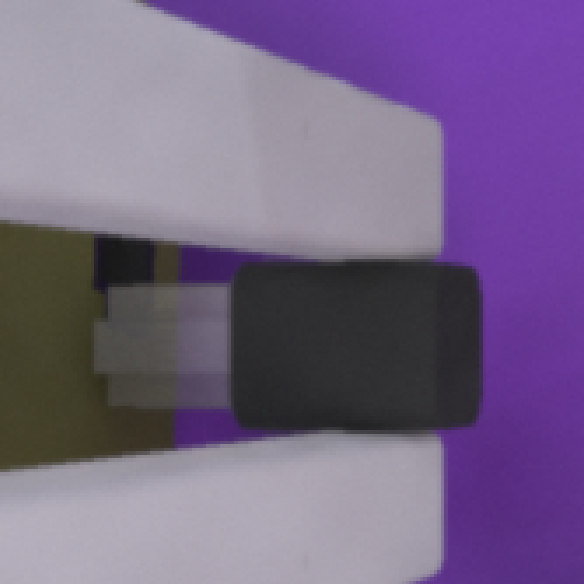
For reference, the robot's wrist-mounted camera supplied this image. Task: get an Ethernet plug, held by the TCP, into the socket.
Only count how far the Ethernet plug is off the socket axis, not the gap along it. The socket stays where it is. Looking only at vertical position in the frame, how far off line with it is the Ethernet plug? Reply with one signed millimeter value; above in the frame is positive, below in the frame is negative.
-7.8 mm
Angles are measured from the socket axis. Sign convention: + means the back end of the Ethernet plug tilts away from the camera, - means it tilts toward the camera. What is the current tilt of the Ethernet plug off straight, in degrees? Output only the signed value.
-3
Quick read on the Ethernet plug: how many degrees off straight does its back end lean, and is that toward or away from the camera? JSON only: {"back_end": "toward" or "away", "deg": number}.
{"back_end": "toward", "deg": 3}
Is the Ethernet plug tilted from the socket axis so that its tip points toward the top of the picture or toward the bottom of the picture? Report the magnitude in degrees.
up, 4 degrees
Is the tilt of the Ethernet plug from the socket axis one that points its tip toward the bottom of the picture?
no
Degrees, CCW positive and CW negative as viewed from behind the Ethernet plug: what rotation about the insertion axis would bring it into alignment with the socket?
-10°
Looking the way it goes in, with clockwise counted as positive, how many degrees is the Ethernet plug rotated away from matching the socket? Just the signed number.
-10
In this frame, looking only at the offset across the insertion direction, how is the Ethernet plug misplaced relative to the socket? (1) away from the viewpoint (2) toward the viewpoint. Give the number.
2
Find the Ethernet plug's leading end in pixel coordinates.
[125, 346]
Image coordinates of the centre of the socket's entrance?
[130, 267]
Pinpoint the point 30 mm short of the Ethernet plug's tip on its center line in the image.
[405, 346]
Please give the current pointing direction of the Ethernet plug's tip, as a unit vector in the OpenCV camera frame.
[-0.94, 0.00, 0.34]
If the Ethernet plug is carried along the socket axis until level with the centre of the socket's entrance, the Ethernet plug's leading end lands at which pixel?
[109, 347]
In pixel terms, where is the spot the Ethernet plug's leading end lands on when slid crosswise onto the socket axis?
[146, 266]
